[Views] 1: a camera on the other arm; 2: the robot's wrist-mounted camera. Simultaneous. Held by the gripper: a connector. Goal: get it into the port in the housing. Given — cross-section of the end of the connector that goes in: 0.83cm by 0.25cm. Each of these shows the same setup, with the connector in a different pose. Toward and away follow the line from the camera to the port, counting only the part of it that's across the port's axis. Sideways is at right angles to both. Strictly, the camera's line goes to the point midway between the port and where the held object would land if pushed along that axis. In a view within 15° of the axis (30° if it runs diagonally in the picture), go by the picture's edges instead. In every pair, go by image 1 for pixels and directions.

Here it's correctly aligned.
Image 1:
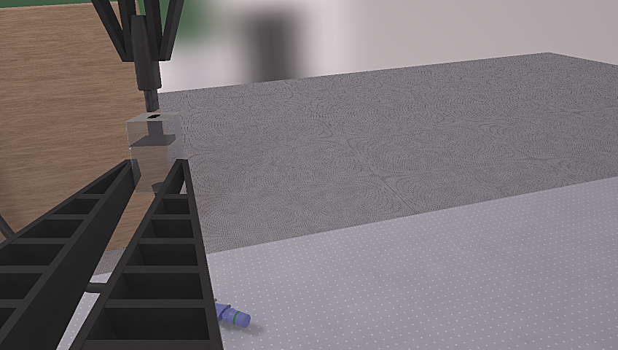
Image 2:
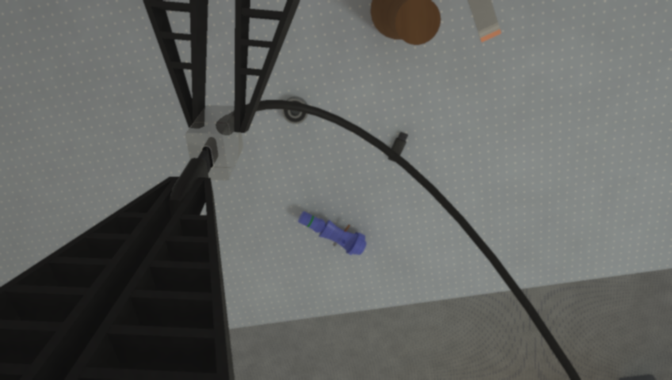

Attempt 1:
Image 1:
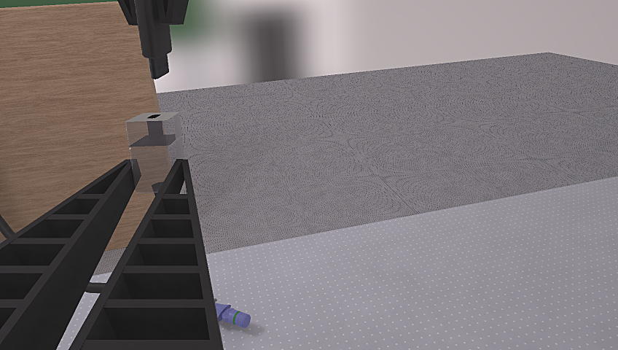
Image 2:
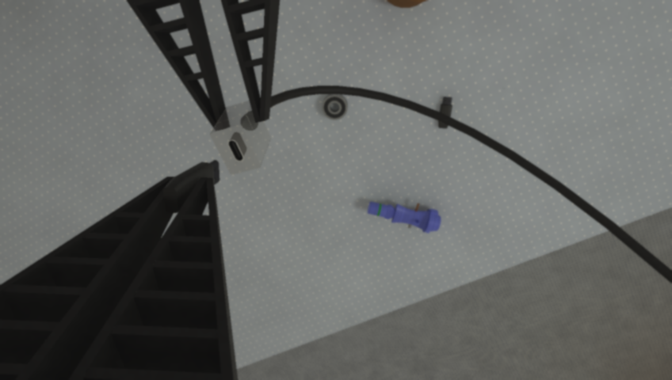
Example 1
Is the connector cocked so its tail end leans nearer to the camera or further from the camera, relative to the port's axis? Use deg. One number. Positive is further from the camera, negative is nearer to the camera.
-17.0

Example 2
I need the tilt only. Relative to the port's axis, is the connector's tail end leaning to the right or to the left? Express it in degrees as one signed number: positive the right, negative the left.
-0.4

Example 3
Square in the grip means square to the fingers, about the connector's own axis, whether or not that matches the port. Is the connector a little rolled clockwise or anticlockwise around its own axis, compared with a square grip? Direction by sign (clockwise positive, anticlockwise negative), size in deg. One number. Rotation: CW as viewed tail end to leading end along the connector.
+1.4

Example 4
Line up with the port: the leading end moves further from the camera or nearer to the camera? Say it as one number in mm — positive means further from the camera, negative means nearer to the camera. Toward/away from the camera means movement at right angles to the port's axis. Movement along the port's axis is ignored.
+1.4

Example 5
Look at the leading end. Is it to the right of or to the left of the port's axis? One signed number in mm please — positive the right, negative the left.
+3.6

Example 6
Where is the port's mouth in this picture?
(153, 116)

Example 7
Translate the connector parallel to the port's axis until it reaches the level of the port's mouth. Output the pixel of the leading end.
(165, 116)

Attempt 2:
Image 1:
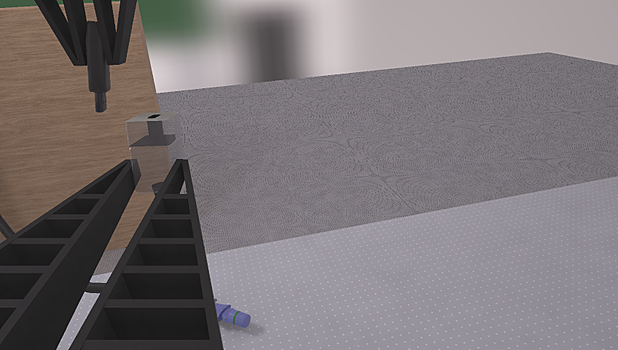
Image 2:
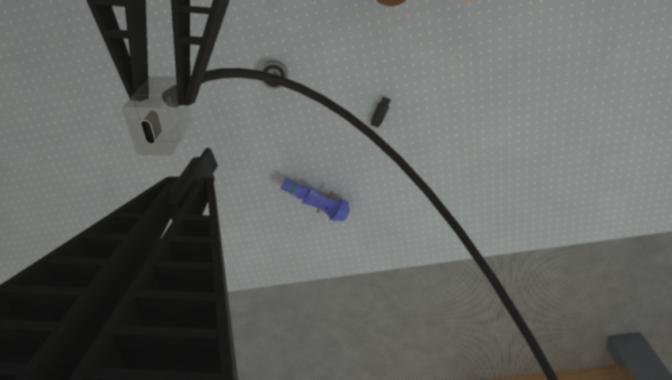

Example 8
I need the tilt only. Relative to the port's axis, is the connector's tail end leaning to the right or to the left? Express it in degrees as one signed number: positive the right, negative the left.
+5.7

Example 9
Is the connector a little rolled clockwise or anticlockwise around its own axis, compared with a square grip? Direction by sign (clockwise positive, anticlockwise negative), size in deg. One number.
-11.1

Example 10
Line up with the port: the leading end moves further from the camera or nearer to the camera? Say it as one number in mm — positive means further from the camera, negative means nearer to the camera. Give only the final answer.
-15.2

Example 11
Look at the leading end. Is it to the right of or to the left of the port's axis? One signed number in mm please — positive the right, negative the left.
-16.2

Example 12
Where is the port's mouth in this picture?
(153, 116)

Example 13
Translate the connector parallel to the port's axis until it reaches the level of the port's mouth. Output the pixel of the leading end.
(101, 114)

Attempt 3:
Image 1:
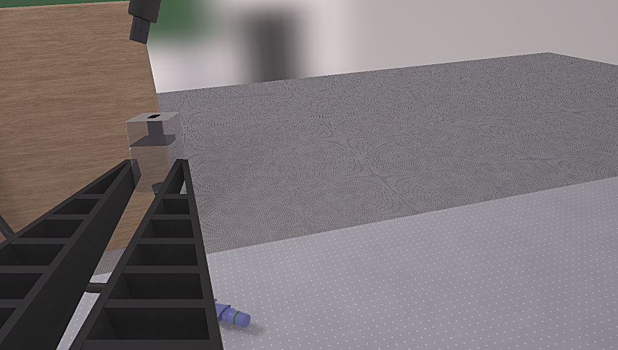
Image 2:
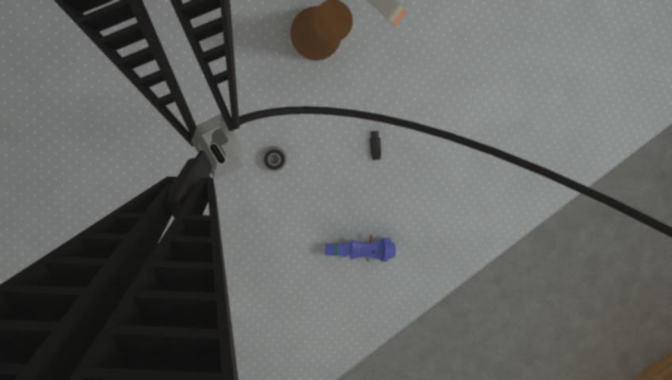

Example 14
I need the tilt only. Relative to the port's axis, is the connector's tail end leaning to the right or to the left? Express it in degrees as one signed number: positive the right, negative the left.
+17.8

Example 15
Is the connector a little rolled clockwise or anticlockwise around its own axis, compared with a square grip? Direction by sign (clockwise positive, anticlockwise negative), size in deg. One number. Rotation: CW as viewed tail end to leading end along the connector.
-15.7

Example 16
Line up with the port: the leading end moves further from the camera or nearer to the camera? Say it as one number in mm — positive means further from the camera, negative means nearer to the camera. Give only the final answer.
+5.4

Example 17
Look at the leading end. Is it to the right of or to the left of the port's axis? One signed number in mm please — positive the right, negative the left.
-1.8

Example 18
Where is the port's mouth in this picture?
(153, 116)

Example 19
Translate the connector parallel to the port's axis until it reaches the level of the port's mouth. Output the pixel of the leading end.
(148, 119)
